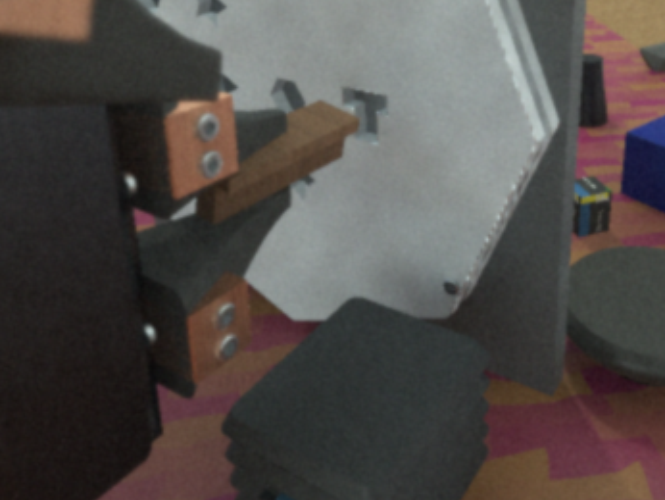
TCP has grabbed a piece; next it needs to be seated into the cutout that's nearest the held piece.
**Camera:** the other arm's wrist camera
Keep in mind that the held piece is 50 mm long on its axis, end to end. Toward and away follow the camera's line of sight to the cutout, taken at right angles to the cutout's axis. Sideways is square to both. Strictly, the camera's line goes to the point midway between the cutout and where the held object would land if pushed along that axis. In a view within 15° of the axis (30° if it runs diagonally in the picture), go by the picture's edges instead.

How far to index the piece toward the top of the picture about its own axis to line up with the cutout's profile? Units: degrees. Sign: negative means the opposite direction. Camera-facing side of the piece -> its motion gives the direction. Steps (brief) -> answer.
Across its leading end, its midline runs from (333, 152) to (340, 108)
Matched to the cutout, that would run from (337, 154) to (336, 107)
So it's rolled about 11° toward the bottom of the picture
Answer: 11
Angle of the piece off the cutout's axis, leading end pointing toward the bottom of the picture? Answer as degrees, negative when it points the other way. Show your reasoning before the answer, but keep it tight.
Leading end at (336, 131)
50 mm back along its center line: (206, 193)
If it were straight, that would be at (207, 204)
The difference has a component of 10.3 px toward the top of the picture
At about 4.14 px/mm, that's 10.3 / 4.14 = 2.5 mm
Its back end leans asin(2.5 / 50) = 3° that way, so its leading end points toward the bottom of the picture
Answer: 3
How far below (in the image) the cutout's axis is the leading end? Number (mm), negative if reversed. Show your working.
Leading end at (336, 131), cutout at (365, 116)
Gap along the axis ≈ 14.0 mm
Pushed straight in, it lands at (364, 115)
Its miss has a component of 1.7 px toward the top of the picture
Scale that way ≈ 3.17 px/mm
Offset = 1.7 / 3.17 = 0.5 mm
Answer: -0.5
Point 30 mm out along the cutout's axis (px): (301, 153)
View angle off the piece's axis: 44°
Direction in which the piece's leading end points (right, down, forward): [0.51, -0.26, 0.82]
